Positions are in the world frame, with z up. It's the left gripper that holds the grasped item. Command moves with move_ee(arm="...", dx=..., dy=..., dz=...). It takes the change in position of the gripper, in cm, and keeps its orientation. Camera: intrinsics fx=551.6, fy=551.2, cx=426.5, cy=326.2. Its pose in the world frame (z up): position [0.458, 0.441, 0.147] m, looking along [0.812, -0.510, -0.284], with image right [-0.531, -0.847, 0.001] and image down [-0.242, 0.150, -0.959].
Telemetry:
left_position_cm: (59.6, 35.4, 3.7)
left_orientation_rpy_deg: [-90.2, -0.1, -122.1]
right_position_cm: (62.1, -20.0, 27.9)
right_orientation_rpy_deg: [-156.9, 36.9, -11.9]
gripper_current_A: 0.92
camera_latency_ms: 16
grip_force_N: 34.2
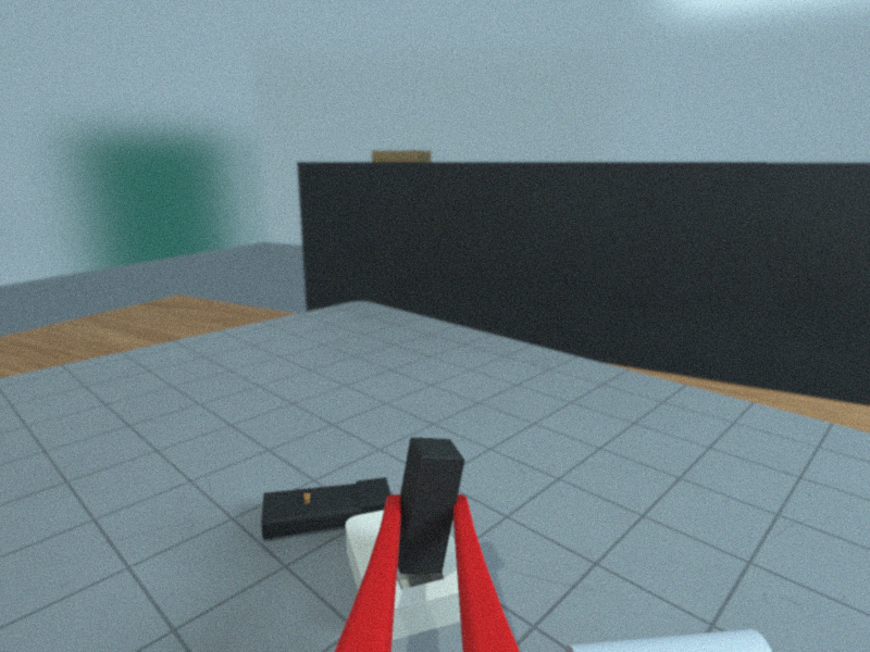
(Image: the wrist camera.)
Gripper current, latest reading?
0.92 A
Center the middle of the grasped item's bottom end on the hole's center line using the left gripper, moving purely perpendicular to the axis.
move_ee(arm="left", dx=0.0, dy=0.0, dz=0.0)
